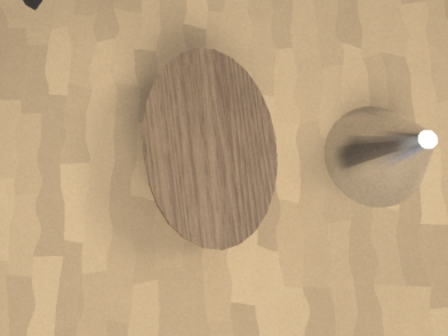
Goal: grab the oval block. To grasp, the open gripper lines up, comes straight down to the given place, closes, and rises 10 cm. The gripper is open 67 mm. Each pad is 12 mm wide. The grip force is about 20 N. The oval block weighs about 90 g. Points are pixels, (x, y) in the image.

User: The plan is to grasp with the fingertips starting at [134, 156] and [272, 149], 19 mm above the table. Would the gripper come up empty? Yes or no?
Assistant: No
